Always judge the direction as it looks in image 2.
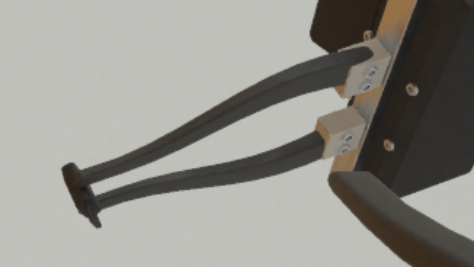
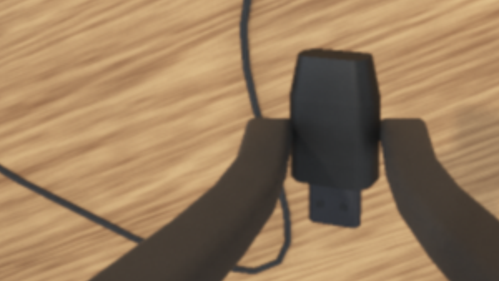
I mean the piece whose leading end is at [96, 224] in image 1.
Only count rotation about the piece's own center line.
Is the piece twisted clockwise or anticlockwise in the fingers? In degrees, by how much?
21 degrees clockwise
